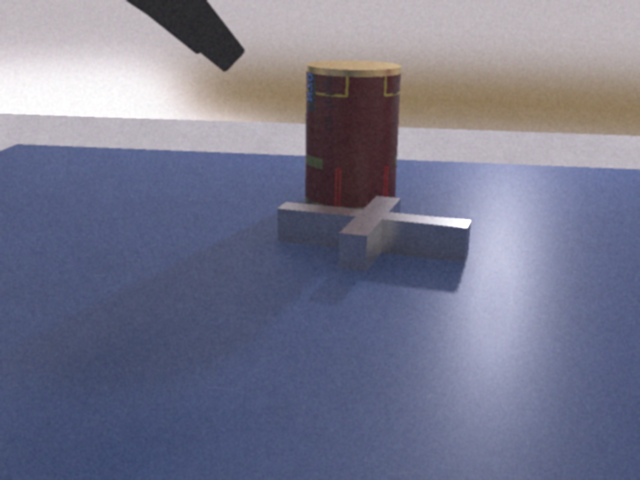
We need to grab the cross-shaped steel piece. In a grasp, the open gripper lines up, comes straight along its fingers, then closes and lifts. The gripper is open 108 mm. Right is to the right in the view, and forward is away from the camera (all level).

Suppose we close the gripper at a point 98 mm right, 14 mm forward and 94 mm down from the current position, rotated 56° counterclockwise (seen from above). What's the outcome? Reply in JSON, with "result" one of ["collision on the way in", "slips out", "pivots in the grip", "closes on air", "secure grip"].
{"result": "closes on air"}
